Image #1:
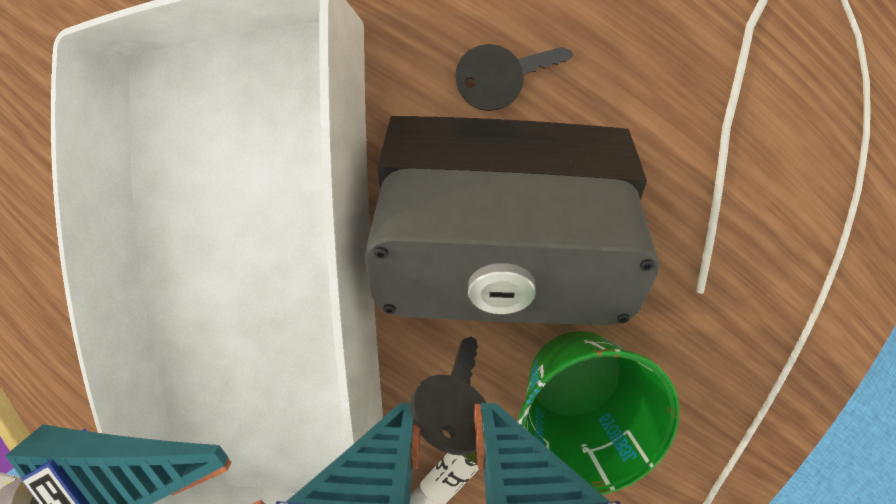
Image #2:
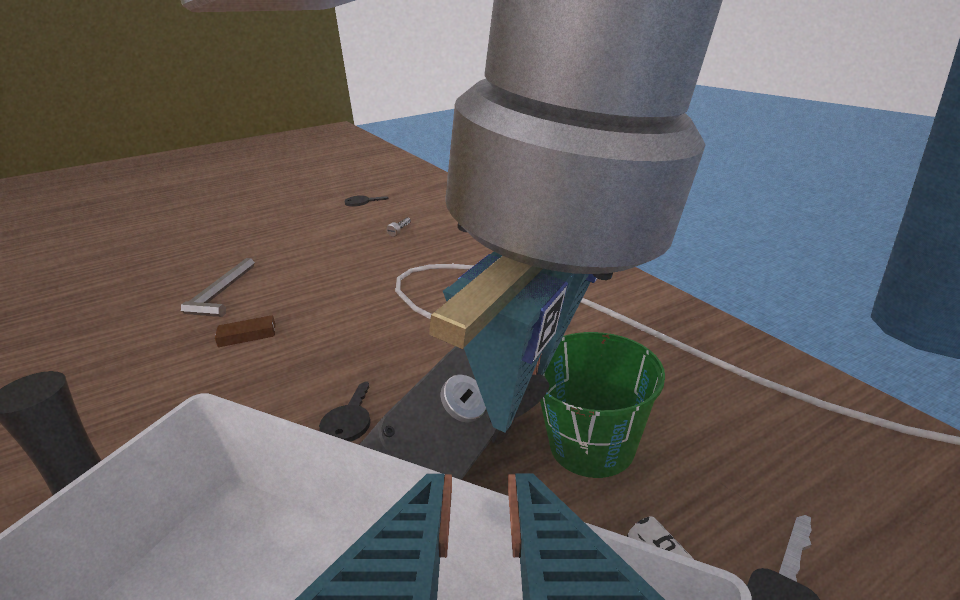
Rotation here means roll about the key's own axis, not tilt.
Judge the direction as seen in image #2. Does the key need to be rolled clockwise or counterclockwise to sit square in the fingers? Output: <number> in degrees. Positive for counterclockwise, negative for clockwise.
28
